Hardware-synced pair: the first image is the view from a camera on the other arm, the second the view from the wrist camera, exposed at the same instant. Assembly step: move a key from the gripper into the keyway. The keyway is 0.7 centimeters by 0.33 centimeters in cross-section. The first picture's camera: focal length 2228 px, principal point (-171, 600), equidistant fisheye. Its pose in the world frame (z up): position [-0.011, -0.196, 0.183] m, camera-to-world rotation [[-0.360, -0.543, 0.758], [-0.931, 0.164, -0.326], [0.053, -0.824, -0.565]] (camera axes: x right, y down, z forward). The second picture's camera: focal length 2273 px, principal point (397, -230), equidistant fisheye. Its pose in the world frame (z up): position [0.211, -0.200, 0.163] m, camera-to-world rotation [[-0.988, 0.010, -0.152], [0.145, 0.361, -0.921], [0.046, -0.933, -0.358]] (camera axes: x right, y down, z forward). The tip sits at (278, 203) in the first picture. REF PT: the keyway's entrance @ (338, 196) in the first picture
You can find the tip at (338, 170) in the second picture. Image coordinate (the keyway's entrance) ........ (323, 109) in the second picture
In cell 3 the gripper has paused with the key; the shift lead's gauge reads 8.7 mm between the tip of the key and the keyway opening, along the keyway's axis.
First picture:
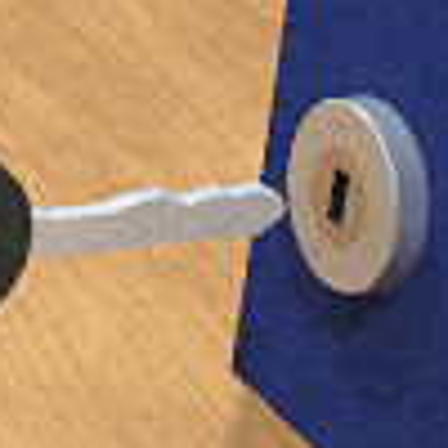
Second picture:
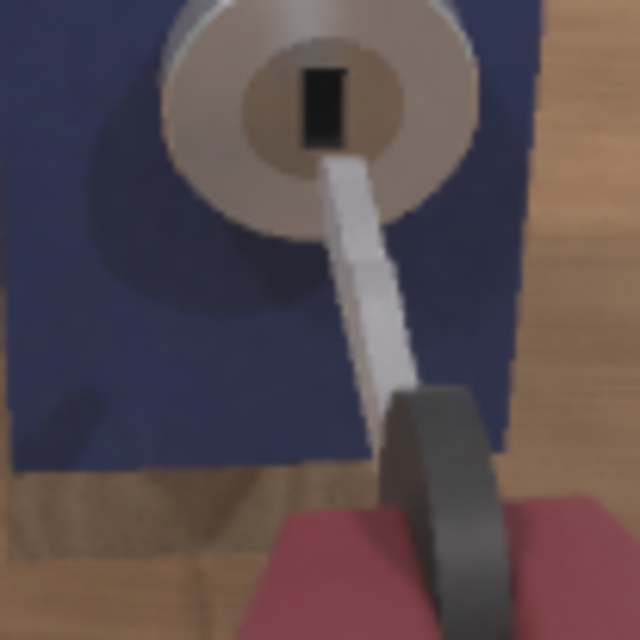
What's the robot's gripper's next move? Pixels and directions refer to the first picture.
It's lined up and straight, so guide it straight in.
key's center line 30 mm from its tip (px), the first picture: (54, 226)
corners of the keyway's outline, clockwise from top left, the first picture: (336, 165), (350, 176), (341, 228), (327, 217)
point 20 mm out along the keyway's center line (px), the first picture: (196, 210)
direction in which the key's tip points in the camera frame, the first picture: [0.93, -0.16, 0.32]
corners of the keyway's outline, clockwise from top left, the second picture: (302, 69), (346, 68), (343, 149), (300, 150)
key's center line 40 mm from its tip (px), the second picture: (426, 532)
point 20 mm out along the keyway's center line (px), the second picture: (358, 256)
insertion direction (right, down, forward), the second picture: [-0.15, -0.36, 0.92]
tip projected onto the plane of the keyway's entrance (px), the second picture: (324, 110)
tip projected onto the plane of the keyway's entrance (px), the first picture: (339, 197)
